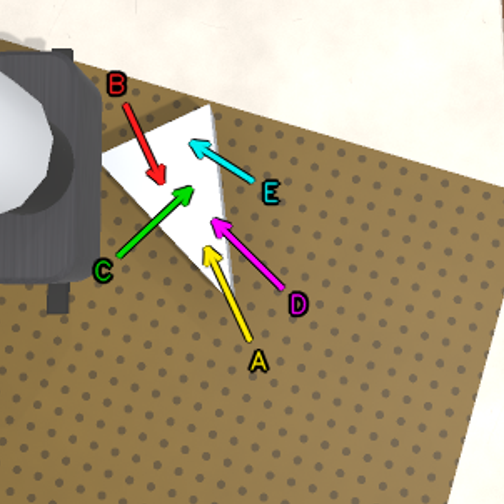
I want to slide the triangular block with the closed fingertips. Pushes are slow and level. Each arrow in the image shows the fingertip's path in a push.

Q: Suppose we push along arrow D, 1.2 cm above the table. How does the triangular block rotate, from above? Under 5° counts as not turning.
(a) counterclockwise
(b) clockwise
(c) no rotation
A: b
